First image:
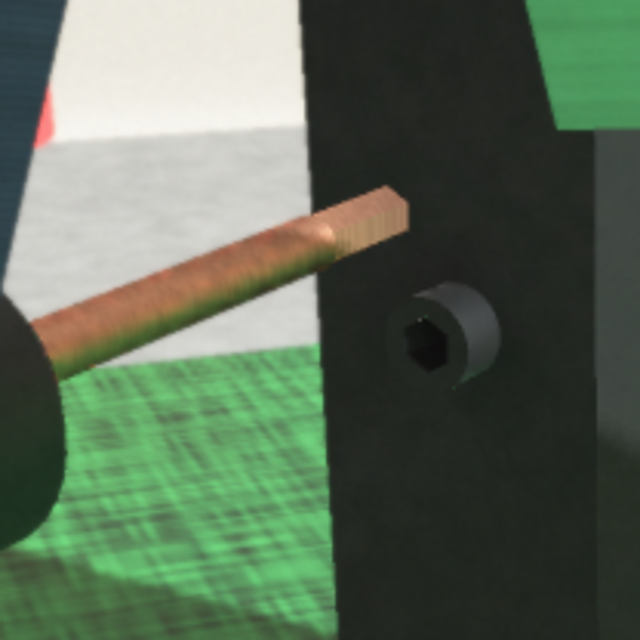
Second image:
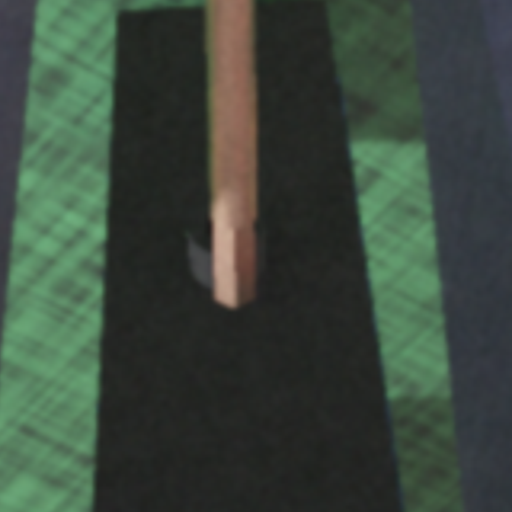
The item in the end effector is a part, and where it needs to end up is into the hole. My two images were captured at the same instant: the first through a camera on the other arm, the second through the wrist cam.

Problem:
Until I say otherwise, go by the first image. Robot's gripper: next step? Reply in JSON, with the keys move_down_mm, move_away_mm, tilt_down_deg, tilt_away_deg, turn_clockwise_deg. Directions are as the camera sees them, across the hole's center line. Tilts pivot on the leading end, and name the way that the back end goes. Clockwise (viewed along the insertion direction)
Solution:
{"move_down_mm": 10.8, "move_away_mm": 4.6, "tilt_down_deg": -1, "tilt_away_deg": -2, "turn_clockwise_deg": -2}
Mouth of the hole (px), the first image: (426, 345)
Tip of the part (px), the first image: (389, 211)
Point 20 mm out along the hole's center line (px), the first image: (282, 414)
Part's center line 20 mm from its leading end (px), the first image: (228, 277)
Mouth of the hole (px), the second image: (226, 223)
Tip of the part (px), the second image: (234, 292)
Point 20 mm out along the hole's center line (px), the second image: (216, 73)
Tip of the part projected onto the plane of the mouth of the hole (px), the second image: (236, 318)
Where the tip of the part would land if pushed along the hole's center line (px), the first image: (413, 202)
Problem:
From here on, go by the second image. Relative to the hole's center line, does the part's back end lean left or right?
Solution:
Right
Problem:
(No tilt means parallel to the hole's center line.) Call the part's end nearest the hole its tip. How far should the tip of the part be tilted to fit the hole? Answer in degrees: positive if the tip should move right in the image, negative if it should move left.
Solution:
+2°
